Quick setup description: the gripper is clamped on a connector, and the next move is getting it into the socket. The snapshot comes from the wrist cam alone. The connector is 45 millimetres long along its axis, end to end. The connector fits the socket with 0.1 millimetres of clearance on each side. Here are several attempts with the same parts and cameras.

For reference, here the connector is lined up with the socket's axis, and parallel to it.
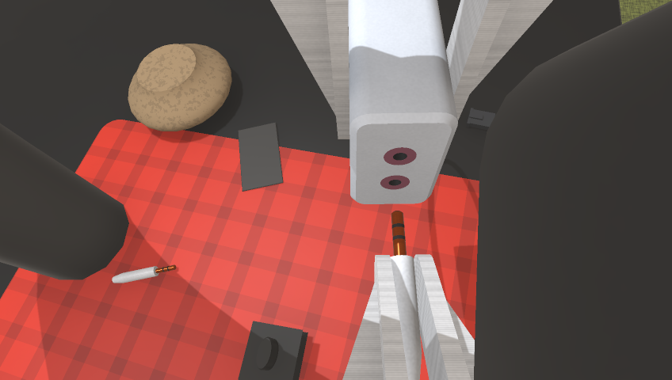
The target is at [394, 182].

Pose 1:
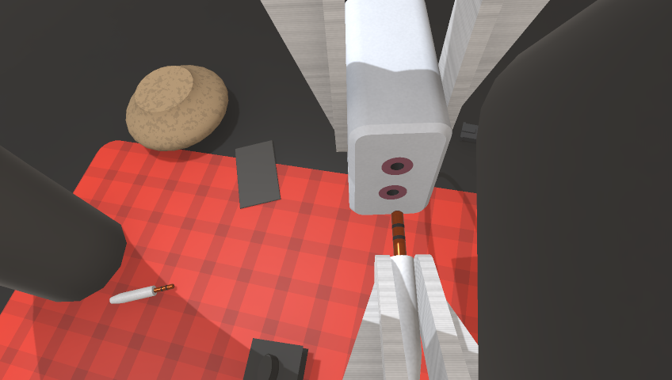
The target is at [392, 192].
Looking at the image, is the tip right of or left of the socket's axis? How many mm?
0.7 mm right

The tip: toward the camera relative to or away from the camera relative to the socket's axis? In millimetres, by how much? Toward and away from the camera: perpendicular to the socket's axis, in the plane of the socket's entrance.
3.7 mm toward

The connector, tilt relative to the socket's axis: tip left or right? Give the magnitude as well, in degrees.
2° right
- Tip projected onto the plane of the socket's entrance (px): [394, 186]
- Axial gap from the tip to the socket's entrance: 8.8 mm

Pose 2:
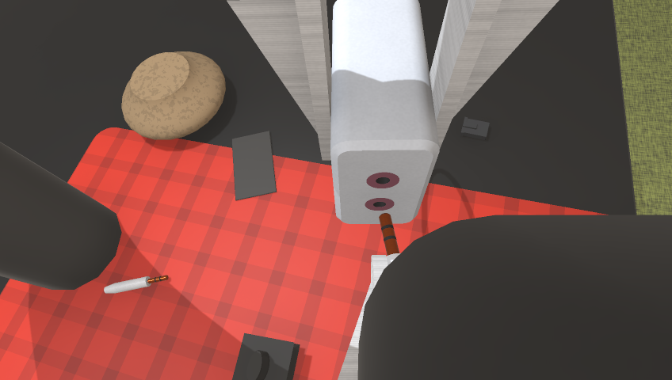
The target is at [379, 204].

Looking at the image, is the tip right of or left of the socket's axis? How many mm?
1.2 mm right

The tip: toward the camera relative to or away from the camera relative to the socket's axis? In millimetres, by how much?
0.1 mm toward

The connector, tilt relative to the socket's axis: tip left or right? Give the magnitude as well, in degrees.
8° left
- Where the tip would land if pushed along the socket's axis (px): [383, 203]
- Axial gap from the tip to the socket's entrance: 3.6 mm

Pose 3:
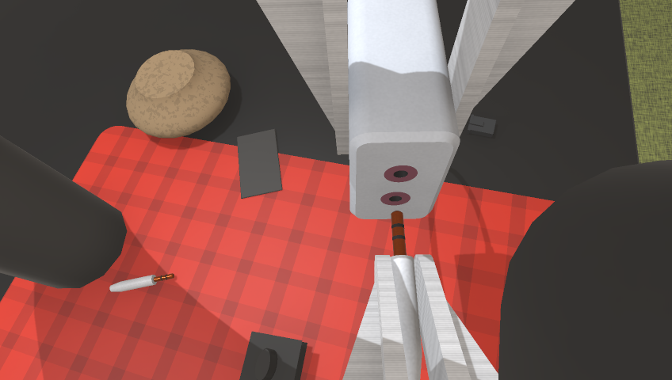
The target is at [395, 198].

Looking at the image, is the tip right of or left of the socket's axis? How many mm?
0.1 mm right

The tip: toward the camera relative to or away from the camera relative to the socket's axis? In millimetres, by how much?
0.1 mm toward

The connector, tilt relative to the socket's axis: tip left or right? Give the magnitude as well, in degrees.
0°
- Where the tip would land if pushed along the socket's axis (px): [395, 198]
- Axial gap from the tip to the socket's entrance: 4.4 mm

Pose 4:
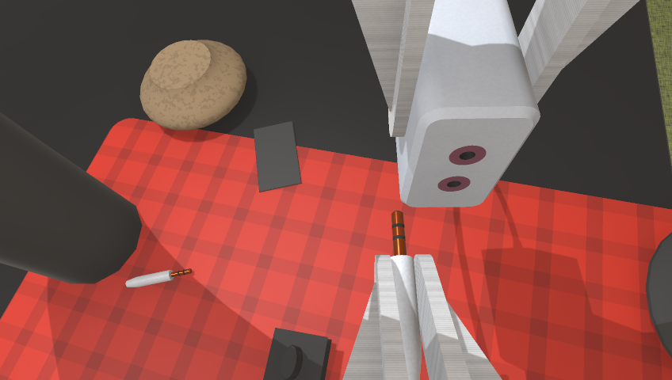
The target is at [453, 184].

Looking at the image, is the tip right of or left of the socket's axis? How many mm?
16.3 mm left

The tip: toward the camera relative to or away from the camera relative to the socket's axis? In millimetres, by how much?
4.7 mm away

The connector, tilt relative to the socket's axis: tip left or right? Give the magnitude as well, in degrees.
0°
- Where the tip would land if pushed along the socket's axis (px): [396, 197]
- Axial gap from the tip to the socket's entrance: 4.7 mm

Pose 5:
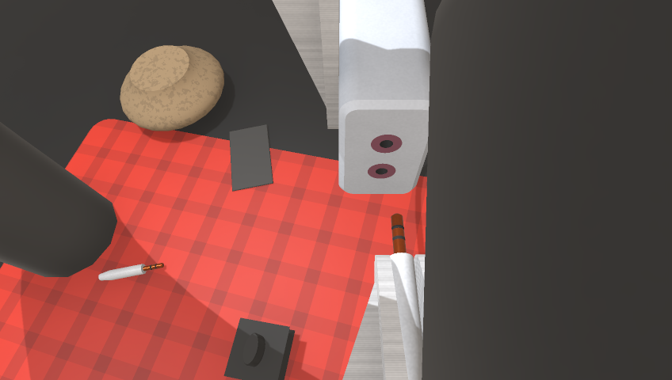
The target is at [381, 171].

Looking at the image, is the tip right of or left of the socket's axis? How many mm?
3.7 mm right

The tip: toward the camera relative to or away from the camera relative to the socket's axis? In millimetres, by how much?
0.6 mm away

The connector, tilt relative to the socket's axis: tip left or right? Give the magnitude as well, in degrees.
1° left
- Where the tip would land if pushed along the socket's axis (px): [393, 171]
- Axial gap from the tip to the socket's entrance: 15.3 mm

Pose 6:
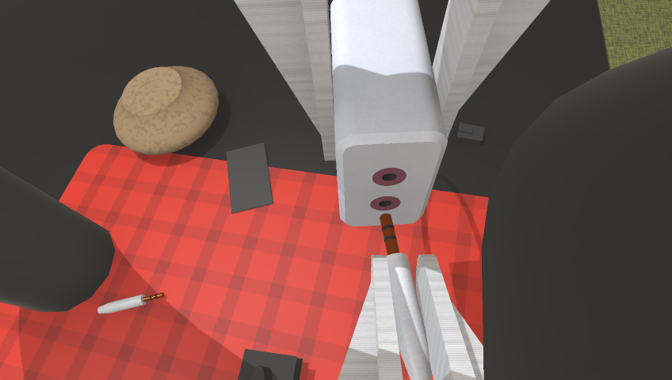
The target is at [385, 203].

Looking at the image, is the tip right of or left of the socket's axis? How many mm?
0.4 mm left

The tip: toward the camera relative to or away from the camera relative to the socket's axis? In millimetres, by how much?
3.3 mm away

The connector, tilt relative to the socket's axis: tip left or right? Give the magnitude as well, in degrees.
6° left
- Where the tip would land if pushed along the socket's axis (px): [384, 208]
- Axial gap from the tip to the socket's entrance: 2.2 mm

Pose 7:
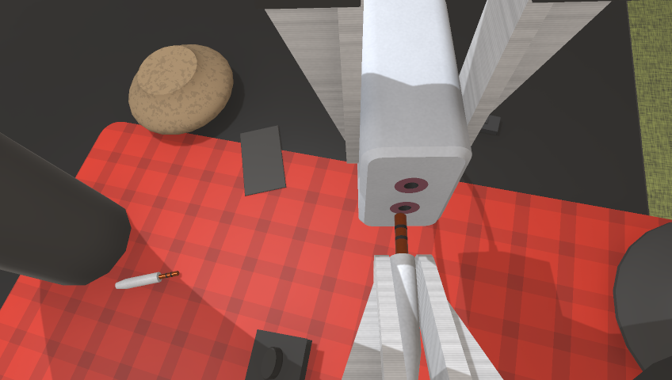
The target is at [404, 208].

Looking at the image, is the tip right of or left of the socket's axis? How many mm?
1.4 mm left

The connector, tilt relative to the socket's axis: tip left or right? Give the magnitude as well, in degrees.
1° right
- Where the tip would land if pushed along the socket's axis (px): [399, 208]
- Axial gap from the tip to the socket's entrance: 2.1 mm
